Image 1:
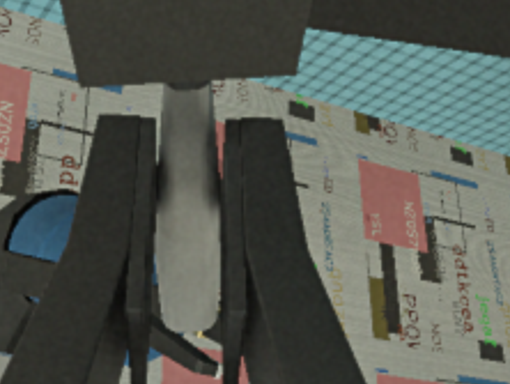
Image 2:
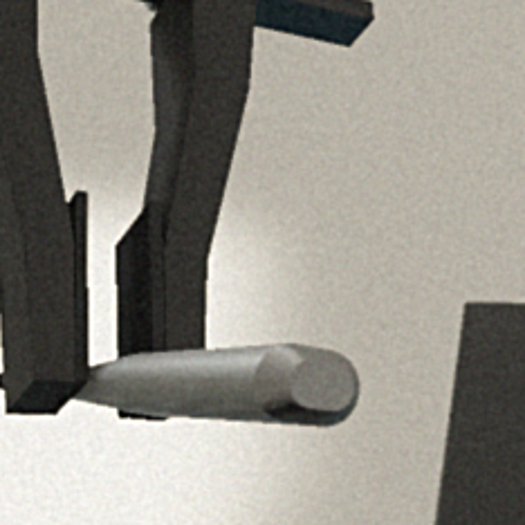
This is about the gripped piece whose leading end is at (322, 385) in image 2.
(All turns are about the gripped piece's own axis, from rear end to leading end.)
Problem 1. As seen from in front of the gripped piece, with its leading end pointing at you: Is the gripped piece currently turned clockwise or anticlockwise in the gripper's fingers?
clockwise
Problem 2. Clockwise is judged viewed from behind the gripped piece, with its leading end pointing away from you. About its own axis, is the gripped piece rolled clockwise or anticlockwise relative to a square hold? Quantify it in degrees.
5 degrees anticlockwise
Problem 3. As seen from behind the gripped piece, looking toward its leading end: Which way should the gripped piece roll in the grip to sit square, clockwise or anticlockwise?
clockwise
